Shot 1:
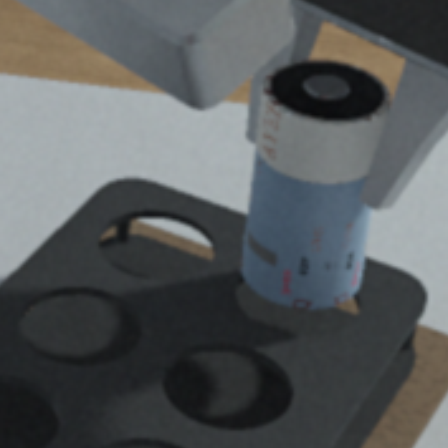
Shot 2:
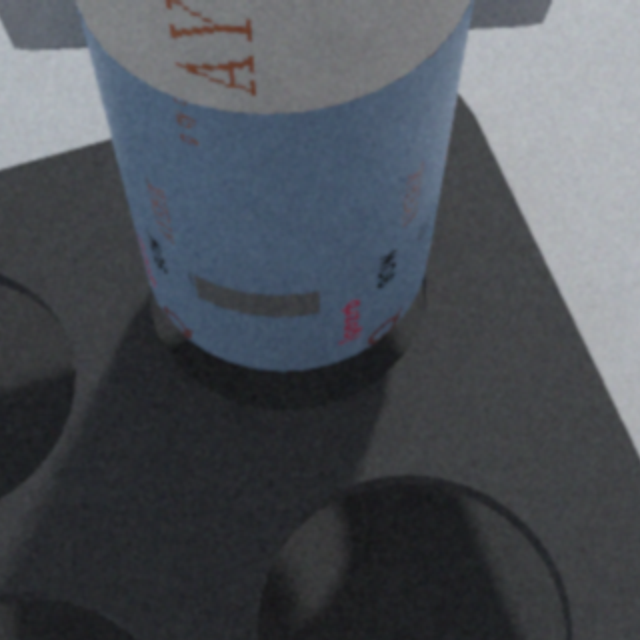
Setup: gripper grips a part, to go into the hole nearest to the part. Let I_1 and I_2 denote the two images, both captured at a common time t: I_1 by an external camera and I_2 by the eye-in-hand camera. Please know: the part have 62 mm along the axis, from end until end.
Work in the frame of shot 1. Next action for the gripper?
It's lined up and straight, so push it straight in.
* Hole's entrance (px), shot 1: x=297, y=297
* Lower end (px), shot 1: x=300, y=273
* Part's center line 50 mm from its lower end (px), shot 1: x=321, y=125
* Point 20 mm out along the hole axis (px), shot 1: x=305, y=241
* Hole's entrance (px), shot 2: x=287, y=284
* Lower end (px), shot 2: x=285, y=246
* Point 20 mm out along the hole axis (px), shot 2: x=283, y=185
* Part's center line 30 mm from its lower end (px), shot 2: x=278, y=60
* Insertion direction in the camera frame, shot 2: [0.04, 0.36, 0.93]
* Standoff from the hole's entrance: 9 mm
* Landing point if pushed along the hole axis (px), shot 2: x=287, y=285
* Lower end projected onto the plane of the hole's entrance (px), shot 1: x=296, y=297
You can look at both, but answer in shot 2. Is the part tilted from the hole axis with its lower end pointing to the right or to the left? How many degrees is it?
0 degrees
